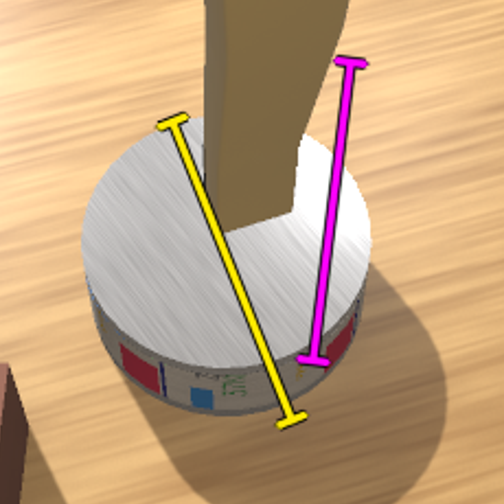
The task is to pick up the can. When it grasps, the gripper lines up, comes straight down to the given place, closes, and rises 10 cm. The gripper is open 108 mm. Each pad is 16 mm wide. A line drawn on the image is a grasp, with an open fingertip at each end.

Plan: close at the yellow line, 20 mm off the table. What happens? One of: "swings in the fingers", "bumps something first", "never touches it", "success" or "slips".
success
